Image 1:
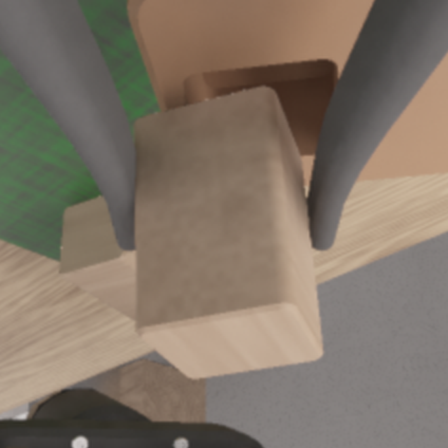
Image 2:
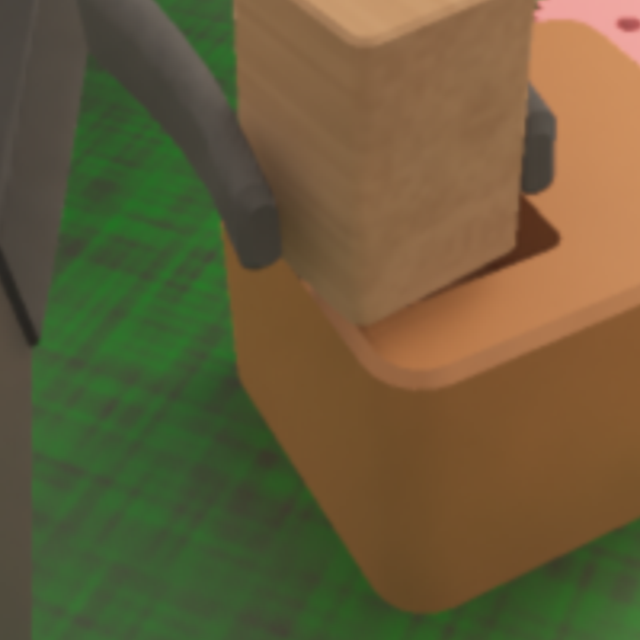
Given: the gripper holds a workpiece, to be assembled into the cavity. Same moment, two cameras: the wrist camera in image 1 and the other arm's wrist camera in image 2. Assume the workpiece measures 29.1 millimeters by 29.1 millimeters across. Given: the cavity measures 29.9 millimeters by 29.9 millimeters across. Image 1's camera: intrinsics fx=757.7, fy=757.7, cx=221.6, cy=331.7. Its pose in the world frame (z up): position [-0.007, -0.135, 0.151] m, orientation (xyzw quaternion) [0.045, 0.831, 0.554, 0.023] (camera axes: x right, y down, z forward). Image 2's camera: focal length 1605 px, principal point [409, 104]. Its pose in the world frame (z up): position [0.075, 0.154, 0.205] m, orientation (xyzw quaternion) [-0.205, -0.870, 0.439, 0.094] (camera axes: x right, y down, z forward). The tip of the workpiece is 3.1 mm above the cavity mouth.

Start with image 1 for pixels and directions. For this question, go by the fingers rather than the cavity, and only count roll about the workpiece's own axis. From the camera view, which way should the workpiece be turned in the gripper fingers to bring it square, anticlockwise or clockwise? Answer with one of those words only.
clockwise
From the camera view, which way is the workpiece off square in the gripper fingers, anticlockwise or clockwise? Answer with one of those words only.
anticlockwise
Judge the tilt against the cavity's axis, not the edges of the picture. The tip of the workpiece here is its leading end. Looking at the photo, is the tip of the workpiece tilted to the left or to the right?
To the left.
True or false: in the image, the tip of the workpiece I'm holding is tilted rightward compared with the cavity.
False
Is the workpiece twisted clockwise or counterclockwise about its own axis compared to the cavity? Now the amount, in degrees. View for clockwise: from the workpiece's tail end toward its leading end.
Counterclockwise, 9 degrees
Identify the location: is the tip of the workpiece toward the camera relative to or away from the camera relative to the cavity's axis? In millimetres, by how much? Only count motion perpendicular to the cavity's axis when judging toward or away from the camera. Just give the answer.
Away, 3.7 mm
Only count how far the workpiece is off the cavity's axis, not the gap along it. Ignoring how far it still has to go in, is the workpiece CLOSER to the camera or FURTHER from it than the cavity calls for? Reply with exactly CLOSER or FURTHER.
FURTHER
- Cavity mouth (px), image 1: [265, 116]
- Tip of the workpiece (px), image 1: [221, 141]
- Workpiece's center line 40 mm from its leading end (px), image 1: [232, 316]
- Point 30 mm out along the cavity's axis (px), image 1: [271, 244]
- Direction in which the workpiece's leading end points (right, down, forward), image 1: [-0.05, -0.93, 0.37]
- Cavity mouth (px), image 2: [428, 218]
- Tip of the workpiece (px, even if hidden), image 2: [378, 234]
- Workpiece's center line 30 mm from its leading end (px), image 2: [381, 61]
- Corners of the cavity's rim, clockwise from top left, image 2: [292, 194], [464, 133], [569, 242], [387, 315]
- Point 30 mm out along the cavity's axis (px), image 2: [426, 50]
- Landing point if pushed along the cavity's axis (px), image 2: [379, 250]
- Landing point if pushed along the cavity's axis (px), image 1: [221, 129]
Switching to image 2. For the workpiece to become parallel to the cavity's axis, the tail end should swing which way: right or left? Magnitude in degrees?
Left, 2 degrees
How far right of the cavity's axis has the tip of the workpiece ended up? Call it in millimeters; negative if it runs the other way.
-7.3
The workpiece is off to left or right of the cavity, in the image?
Left
